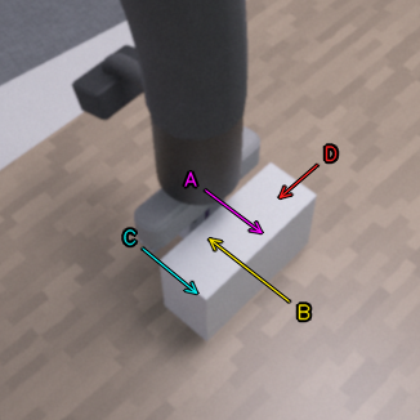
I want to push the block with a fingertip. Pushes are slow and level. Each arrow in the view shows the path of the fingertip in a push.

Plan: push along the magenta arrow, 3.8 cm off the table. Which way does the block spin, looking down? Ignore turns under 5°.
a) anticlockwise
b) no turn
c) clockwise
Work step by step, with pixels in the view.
The push goes from (205, 190) to (261, 232).
In the view, it goes mostly right.
The center of mass is at (239, 251).
The push's line passes above the center of mass.
Pushing right, above the center of mass, turns it clockwise.
Answer: c
